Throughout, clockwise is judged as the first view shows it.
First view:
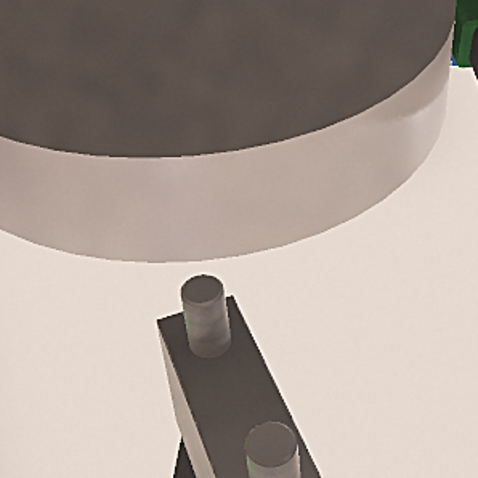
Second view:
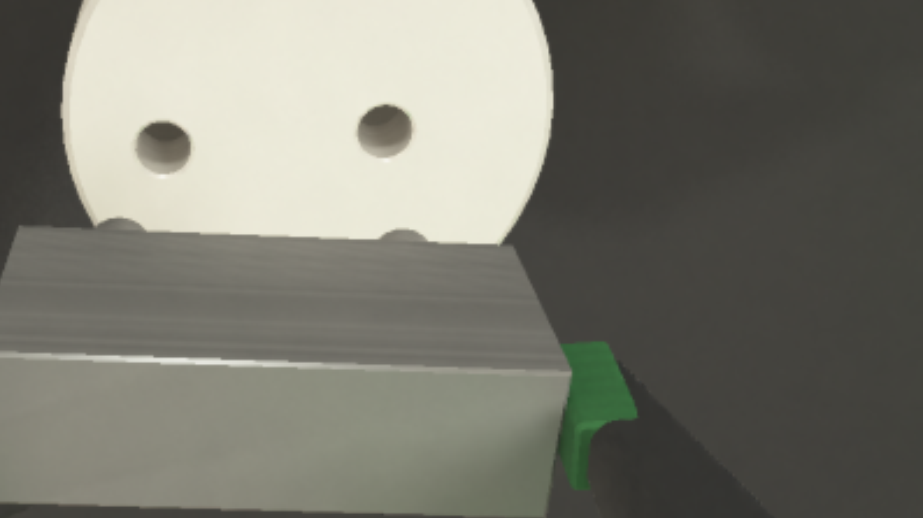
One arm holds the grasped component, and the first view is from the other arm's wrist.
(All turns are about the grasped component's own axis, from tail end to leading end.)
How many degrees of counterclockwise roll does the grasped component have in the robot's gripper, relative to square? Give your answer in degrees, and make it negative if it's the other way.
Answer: +7

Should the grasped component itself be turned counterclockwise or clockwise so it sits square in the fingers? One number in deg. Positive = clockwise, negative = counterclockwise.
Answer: +7

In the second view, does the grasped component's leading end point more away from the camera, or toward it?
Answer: away
